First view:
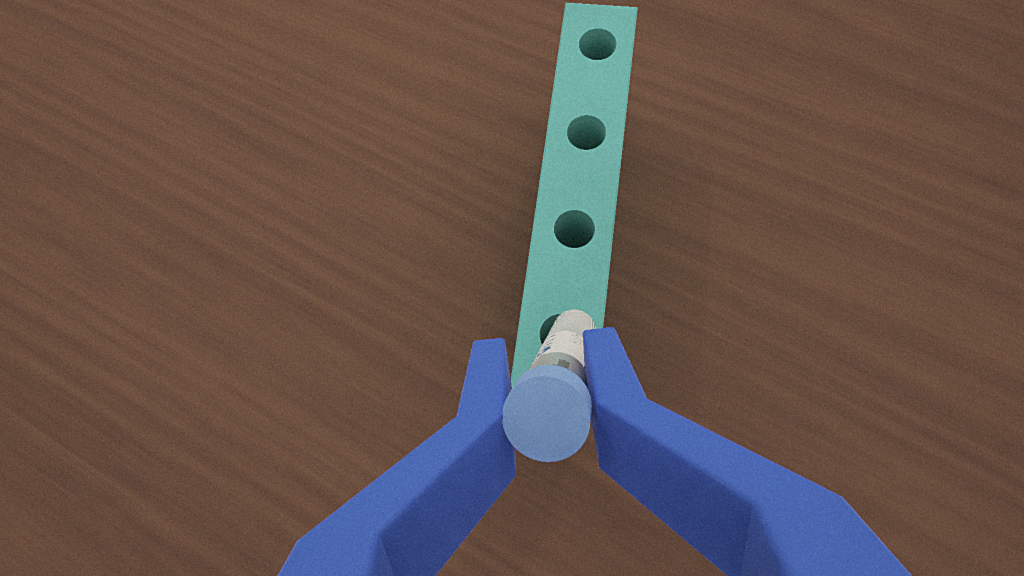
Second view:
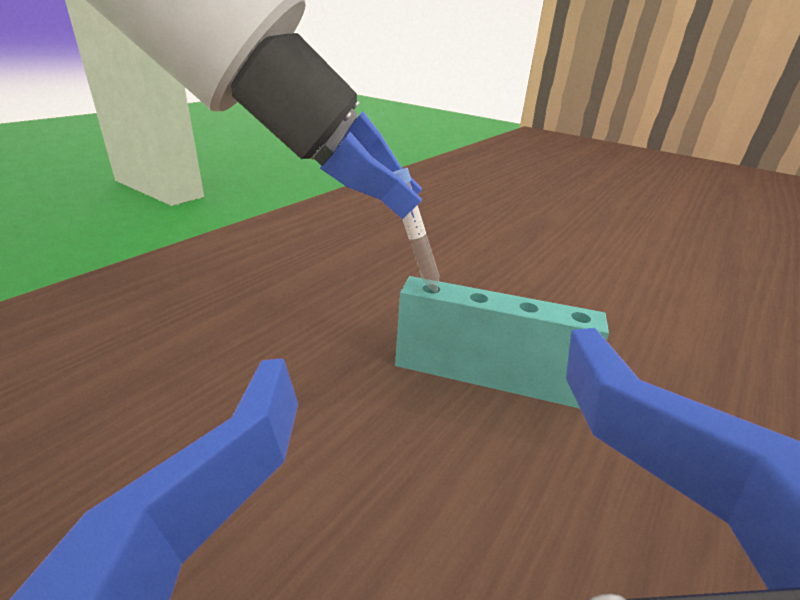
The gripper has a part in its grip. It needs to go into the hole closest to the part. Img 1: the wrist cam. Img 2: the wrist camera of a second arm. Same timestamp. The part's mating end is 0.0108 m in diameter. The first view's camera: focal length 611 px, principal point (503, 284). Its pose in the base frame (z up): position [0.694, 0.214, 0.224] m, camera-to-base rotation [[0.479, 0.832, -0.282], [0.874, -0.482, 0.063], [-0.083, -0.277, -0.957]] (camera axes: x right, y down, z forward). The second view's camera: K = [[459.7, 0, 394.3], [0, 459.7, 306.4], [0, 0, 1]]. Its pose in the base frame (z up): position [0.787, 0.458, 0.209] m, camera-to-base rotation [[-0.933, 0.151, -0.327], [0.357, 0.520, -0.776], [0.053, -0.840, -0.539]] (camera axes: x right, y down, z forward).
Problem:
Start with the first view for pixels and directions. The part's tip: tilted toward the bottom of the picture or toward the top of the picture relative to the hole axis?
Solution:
Up
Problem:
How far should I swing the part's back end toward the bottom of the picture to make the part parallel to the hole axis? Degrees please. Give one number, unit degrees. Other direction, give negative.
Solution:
-23
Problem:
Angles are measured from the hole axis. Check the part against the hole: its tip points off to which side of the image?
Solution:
Right
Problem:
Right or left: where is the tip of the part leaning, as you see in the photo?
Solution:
right
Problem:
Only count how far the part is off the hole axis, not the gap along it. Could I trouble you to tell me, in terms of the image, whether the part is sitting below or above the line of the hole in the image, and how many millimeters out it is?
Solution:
Above, 3 mm
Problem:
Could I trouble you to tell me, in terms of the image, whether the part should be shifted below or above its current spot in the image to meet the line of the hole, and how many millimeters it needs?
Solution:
Below, 3 mm
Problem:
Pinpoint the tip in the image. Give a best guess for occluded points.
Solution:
(576, 323)
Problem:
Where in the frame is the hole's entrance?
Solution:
(560, 334)
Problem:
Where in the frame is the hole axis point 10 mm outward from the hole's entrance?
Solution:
(561, 327)
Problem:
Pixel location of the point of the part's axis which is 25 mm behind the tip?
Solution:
(570, 343)
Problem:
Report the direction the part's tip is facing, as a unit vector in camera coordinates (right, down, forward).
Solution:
[0.18, -0.12, 0.98]
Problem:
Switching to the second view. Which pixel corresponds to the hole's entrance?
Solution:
(431, 288)
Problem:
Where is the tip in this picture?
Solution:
(435, 291)
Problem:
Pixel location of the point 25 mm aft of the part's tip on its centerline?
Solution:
(423, 255)
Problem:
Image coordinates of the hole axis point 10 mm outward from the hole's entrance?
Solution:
(432, 275)
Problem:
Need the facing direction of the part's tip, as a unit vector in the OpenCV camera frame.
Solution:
[0.32, 0.87, 0.38]
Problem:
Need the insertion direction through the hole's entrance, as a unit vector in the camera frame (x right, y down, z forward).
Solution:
[-0.05, 0.84, 0.54]
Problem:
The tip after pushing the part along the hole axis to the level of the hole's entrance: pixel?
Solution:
(435, 292)
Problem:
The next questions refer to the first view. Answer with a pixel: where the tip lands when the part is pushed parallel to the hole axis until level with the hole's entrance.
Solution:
(576, 324)
